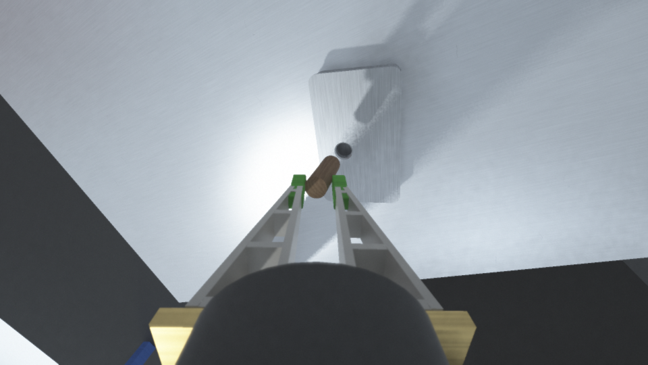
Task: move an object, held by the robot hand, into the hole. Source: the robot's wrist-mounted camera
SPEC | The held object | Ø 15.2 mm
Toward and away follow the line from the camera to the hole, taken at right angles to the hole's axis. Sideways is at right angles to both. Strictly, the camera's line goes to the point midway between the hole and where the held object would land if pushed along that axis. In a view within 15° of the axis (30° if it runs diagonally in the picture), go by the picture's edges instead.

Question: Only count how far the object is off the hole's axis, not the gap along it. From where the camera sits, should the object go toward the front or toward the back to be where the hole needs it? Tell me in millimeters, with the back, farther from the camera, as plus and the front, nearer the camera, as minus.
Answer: +4.9 mm

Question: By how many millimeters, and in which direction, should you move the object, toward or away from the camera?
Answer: 4.9 mm away from the camera

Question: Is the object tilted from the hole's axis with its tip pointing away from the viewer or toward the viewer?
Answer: Away

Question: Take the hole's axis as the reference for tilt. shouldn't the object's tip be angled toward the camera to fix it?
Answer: yes

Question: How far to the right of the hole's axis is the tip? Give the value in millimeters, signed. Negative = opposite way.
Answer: -5.0

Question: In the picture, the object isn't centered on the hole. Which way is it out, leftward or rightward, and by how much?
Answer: Leftward, 5.0 mm
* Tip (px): (331, 164)
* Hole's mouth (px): (343, 151)
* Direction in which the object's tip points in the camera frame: [0.20, -0.34, 0.92]
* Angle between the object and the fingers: 13°
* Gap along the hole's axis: 45.5 mm
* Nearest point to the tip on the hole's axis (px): (334, 171)
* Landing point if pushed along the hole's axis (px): (340, 144)
